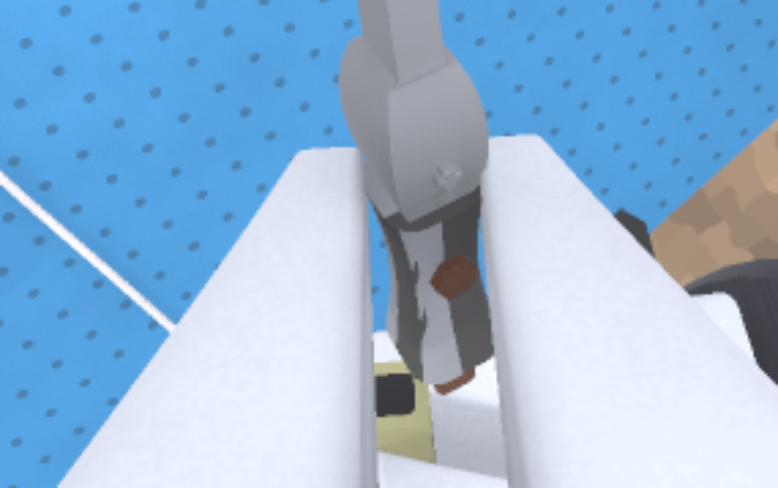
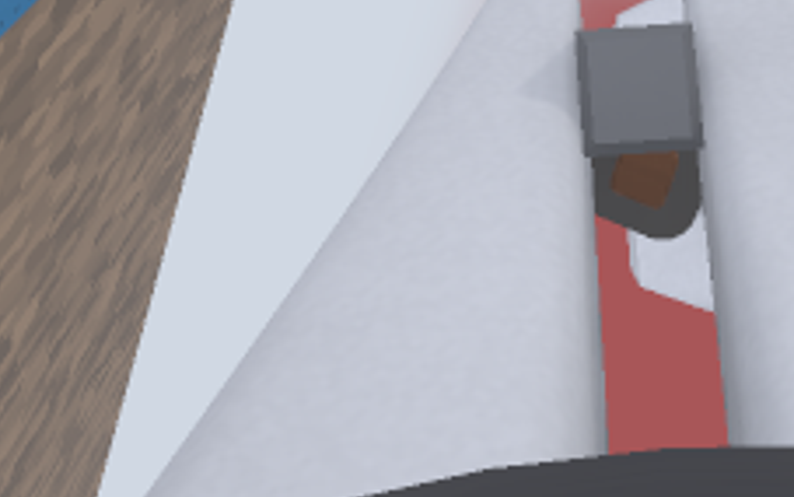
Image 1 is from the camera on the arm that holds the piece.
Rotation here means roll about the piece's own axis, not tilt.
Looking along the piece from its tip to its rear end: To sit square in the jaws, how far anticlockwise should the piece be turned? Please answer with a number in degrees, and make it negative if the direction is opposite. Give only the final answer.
25
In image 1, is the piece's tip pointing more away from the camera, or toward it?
Away
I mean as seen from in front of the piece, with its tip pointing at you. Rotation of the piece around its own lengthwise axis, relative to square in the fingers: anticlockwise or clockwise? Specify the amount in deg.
25 degrees clockwise
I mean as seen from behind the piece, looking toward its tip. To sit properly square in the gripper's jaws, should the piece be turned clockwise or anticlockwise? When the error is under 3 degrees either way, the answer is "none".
Clockwise
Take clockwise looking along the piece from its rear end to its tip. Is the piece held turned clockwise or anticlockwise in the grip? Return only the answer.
Anticlockwise
